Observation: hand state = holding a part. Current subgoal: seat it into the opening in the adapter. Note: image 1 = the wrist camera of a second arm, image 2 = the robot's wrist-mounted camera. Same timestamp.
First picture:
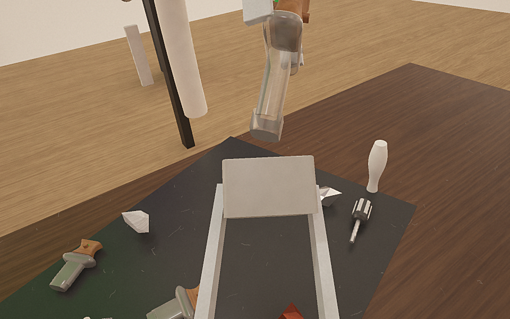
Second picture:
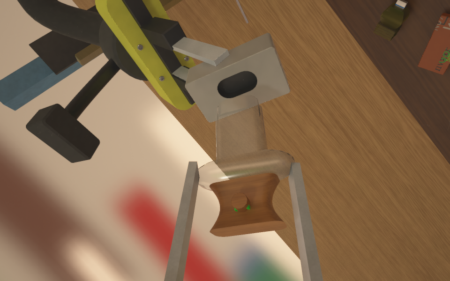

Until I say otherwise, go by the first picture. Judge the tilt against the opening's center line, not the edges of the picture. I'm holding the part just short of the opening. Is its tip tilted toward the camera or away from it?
Away from the camera.
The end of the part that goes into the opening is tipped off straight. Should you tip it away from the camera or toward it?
toward
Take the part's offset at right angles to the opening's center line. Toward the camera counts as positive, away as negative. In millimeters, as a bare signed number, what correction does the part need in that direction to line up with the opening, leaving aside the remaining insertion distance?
-1.3
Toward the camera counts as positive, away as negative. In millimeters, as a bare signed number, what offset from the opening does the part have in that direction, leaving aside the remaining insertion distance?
1.3
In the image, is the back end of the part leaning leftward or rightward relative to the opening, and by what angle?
Rightward, 15°
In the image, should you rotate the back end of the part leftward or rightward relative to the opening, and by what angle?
Leftward, 15°
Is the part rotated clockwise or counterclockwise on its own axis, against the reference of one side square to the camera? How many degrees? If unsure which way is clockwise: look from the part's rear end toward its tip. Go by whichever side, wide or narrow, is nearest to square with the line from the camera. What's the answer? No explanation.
Clockwise, 6 degrees
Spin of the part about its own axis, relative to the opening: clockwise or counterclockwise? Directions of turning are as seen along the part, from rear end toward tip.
Clockwise
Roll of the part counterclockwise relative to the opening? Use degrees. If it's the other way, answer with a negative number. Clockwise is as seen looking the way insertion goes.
-6
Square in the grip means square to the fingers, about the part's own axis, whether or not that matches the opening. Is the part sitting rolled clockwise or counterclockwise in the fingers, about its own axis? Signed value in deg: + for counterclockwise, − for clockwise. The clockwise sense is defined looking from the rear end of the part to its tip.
17
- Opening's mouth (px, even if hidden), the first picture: (258, 170)
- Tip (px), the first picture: (264, 136)
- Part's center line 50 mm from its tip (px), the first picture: (286, 31)
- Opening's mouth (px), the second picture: (237, 85)
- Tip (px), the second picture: (237, 104)
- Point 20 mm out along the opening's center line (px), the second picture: (237, 104)
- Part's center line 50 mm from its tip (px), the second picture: (244, 186)
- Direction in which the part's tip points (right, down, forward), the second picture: [-0.04, -0.84, 0.54]
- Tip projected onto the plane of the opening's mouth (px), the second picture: (237, 90)
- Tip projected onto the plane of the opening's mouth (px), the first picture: (266, 169)
